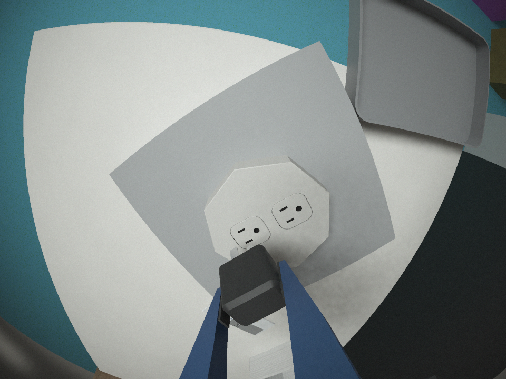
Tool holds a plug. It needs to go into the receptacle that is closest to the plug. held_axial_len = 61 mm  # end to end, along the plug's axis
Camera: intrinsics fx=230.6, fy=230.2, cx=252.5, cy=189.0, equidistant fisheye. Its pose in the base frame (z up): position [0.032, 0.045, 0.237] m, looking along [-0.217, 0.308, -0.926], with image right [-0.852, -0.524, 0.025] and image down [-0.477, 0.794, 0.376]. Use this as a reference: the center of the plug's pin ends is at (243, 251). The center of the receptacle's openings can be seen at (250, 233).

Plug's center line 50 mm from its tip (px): (255, 295)
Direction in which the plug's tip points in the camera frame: [-0.17, -0.30, 0.94]
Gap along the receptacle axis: 21.5 mm
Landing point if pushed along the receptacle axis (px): (243, 236)
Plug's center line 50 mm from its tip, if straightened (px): (242, 300)
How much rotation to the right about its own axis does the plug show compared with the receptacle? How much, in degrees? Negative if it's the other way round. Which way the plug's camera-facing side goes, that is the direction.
0
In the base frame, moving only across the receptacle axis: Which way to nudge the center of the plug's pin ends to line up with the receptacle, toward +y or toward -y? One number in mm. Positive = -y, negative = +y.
5.3
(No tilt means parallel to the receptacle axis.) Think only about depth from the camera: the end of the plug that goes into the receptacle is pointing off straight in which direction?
Away from the camera
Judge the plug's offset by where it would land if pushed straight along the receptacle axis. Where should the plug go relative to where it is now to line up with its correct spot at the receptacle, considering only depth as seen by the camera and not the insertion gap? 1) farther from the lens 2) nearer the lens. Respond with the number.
2
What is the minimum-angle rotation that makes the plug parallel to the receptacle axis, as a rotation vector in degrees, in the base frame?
[-8, 5, 0]
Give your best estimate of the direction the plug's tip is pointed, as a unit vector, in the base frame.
[0.09, 0.14, -0.99]
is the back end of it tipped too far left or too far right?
right
